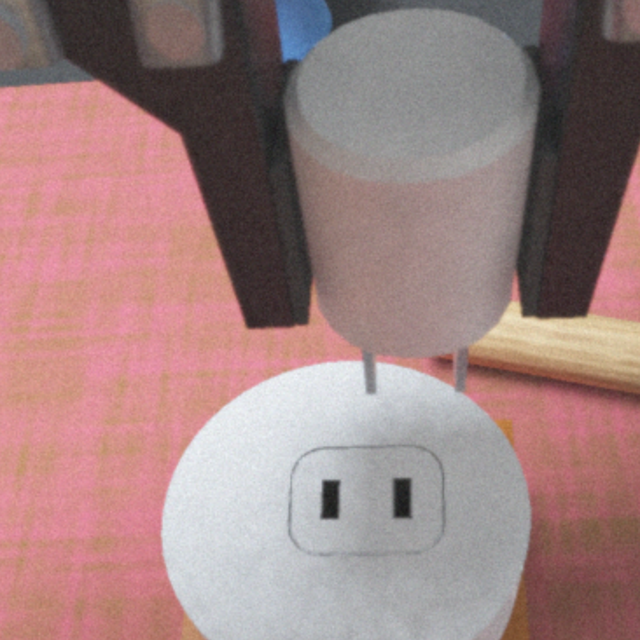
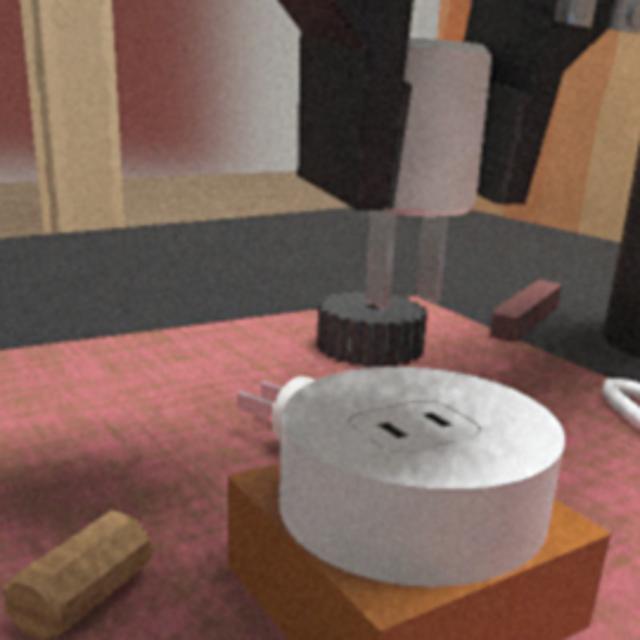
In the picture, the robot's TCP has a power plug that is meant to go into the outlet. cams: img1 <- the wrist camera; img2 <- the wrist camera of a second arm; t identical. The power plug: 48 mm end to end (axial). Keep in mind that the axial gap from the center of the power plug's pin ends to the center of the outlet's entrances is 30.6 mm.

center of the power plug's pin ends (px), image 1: (415, 377)
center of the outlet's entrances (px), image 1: (366, 498)
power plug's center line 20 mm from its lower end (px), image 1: (413, 281)
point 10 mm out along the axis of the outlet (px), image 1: (362, 469)
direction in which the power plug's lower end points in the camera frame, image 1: [0.07, 0.43, 0.90]
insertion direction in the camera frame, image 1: [0.07, 0.45, 0.89]
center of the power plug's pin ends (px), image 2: (403, 301)
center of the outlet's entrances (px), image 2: (415, 424)
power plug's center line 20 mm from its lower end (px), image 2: (410, 200)
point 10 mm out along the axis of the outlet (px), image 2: (419, 383)
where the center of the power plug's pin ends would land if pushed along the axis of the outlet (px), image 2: (391, 438)
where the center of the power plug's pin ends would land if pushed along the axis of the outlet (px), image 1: (417, 481)
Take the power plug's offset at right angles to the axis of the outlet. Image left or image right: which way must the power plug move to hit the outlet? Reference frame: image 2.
Image right
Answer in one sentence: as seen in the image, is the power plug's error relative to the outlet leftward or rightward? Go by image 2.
Its error is leftward.
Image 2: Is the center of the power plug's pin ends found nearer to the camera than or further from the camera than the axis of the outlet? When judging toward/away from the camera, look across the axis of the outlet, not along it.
nearer
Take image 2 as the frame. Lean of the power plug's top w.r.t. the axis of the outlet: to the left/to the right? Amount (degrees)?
1 degree left
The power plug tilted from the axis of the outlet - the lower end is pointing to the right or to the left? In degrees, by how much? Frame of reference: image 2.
1 degree right
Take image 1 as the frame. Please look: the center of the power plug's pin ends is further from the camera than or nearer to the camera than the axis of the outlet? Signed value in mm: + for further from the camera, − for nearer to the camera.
3
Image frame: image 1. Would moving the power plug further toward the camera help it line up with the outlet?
Yes
